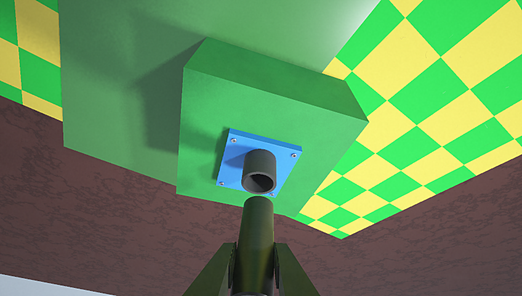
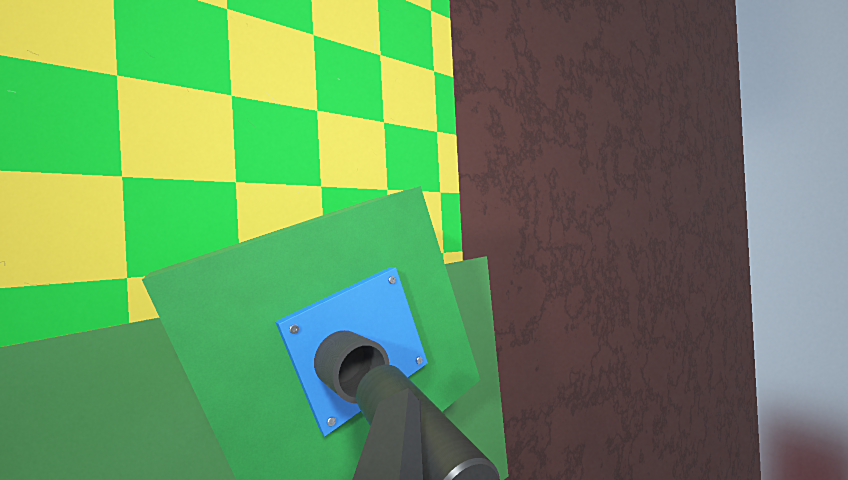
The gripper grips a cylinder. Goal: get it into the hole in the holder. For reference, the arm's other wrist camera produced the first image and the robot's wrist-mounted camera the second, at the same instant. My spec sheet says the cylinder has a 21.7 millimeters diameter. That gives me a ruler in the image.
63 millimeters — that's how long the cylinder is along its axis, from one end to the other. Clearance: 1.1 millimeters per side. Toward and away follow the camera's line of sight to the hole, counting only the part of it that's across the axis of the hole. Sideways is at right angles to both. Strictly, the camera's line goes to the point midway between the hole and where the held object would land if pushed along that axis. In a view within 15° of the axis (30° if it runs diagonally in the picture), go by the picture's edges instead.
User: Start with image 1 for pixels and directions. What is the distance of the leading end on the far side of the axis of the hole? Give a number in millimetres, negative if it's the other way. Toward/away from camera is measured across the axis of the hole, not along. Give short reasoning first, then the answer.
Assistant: Image 1: leading end at (258, 205), hole at (258, 183)
Image 2: leading end at (380, 389), hole at (362, 371)
Let g be the gap along the axis, d the offset away from image 1's camera, and s the offset to the right in image 1
s ≈ 0.8 mm
In image 1 it looks 15.7 mm out along the axis: 0.78 g + 0.63 d = 15.7
In image 2 it looks 2.3 mm across the axis (down is positive): -0.95 d - 0.3 s = 2.3
Solving: g = 22.3 mm, d = -2.7 mm
Answer: -2.7

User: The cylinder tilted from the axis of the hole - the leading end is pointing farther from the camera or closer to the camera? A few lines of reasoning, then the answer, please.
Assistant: If it were straight, the cylinder would be seen about 57° from end-on
It's seen about 47° from end-on
Its back end leans 57 - 47 = 10° closer to the camera, so its leading end points farther from the camera
Answer: farther
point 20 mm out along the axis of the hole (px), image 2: (383, 384)
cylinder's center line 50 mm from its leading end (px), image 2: (442, 468)
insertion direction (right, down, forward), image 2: [-0.58, 0.03, 0.81]
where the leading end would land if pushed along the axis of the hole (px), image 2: (357, 374)
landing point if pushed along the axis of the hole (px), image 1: (259, 181)

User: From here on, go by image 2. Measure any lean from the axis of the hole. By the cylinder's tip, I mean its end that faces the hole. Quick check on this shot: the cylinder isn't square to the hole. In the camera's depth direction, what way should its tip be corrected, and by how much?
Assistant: Toward the camera, 2°

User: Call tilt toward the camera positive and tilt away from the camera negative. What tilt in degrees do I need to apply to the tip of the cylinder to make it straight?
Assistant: +2°

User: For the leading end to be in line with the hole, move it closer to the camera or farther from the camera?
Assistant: farther

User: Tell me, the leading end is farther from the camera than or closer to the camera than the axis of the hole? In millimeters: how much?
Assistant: closer, 1.5 mm

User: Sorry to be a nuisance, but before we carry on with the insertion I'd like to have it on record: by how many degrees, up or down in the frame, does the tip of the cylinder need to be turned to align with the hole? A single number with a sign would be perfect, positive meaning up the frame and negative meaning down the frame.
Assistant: -10°
